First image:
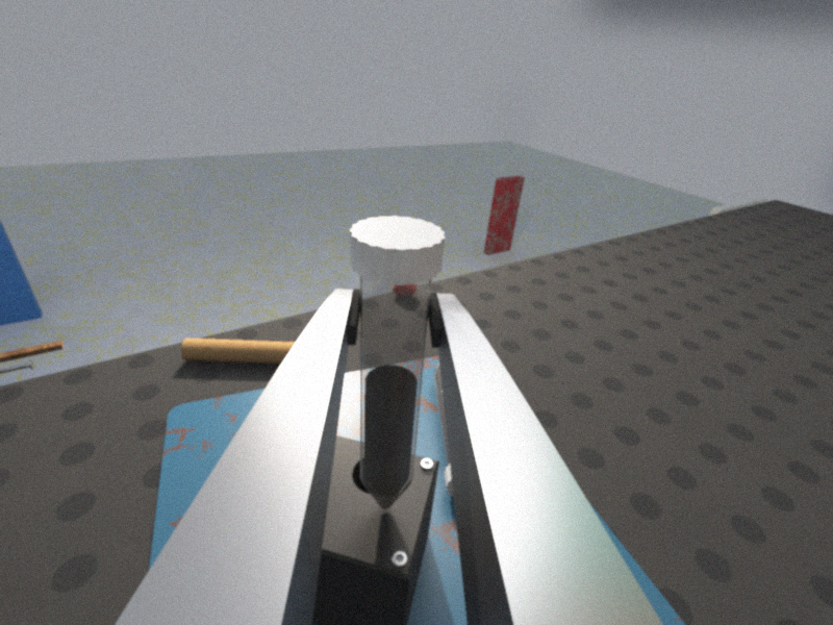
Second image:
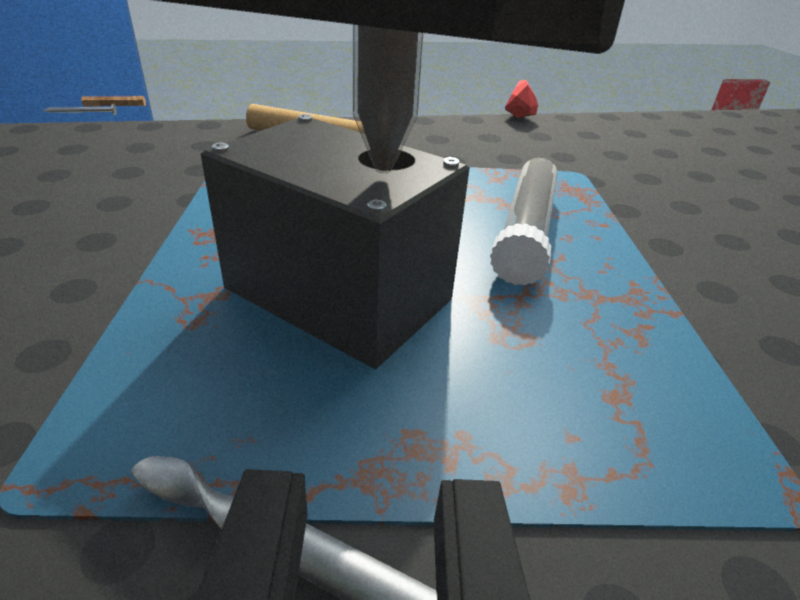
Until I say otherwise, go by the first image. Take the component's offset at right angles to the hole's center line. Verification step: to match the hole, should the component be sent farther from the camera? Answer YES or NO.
YES

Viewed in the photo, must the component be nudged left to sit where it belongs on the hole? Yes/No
Yes

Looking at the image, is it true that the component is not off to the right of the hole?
No
